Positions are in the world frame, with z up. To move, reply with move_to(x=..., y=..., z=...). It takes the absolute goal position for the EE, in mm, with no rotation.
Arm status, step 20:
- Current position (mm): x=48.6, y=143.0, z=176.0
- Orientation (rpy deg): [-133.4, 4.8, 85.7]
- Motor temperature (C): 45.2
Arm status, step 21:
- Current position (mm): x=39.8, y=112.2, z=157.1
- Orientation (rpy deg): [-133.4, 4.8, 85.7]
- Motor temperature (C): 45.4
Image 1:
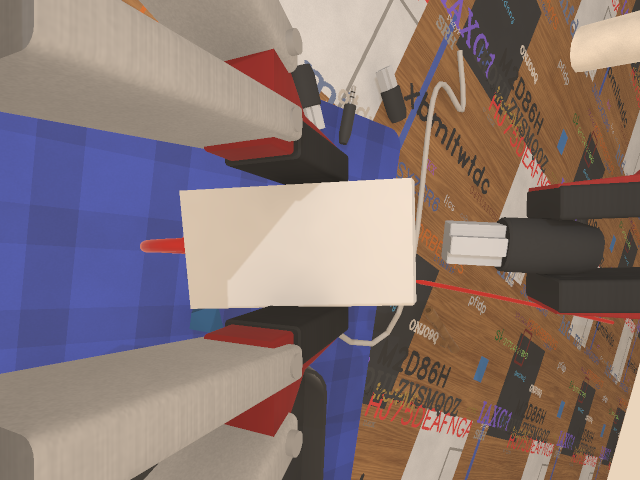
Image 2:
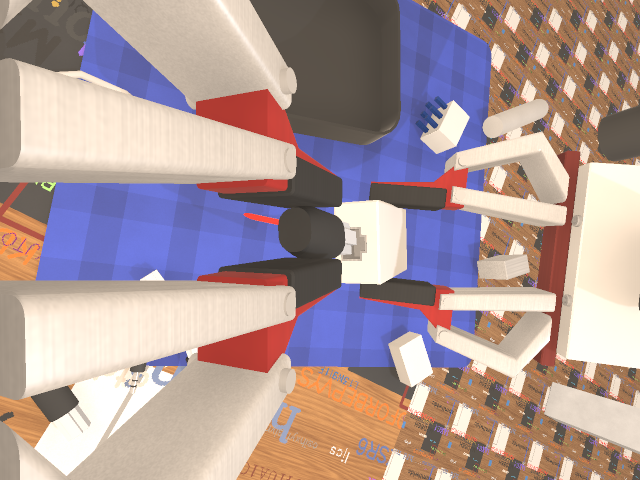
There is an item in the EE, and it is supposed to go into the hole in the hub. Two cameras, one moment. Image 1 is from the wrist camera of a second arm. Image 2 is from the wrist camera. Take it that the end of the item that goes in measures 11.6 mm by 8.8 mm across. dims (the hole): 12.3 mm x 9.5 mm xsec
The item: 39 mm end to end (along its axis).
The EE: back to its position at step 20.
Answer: move_to(x=48.6, y=143.0, z=176.0)
